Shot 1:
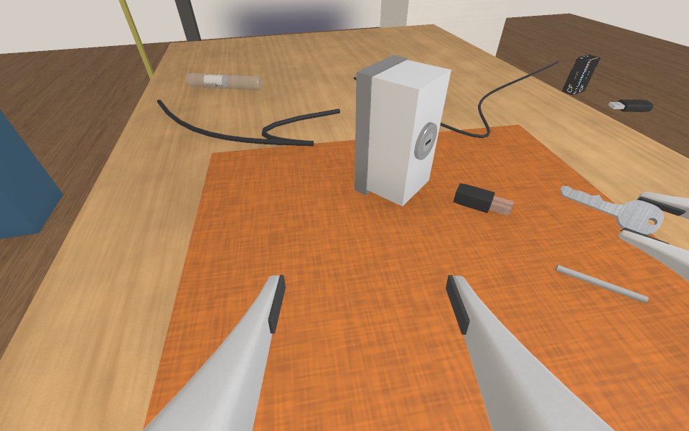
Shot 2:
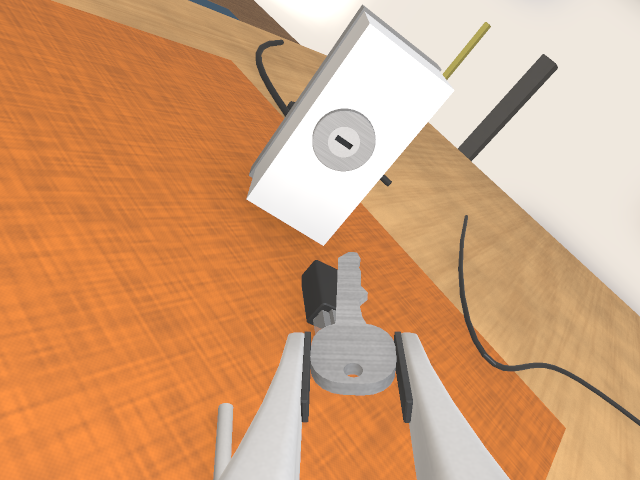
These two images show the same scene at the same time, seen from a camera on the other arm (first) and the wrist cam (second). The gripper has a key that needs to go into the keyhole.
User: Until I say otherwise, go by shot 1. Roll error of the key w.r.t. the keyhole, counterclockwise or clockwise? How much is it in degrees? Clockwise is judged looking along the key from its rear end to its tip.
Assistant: Counterclockwise, 36 degrees

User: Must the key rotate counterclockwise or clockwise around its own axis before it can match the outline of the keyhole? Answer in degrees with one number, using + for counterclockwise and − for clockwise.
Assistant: -36

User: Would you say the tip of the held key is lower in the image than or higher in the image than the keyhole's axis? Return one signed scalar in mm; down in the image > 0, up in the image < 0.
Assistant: -0.1

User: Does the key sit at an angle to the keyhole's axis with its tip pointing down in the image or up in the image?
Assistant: Up

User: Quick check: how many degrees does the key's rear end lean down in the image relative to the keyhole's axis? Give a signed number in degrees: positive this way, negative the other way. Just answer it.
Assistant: 2
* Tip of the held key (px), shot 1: (561, 188)
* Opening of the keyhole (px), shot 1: (428, 142)
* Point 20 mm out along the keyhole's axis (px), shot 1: (453, 151)
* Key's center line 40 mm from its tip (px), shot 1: (639, 217)
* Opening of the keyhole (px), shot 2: (343, 142)
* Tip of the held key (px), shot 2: (352, 255)
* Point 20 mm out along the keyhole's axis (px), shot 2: (345, 160)
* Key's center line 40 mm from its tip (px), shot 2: (352, 356)
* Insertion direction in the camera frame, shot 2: [0.01, -0.52, 0.85]
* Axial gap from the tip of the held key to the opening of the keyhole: 89.9 mm
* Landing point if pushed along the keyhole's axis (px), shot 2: (344, 142)
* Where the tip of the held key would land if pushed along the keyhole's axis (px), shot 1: (428, 142)
